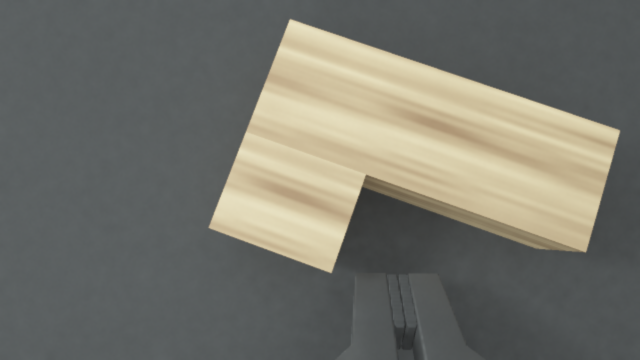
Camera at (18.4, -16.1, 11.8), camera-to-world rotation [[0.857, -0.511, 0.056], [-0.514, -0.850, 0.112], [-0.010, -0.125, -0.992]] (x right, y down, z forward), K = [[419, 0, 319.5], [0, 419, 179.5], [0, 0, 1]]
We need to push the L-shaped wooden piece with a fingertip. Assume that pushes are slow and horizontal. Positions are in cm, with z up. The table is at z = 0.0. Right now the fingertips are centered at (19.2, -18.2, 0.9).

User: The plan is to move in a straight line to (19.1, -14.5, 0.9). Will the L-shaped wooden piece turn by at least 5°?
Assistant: Yes

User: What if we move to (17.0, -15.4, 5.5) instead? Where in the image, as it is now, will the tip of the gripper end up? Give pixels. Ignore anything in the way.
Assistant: (216, 238)

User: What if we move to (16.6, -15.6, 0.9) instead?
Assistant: (255, 250)

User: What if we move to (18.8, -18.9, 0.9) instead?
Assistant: (394, 320)
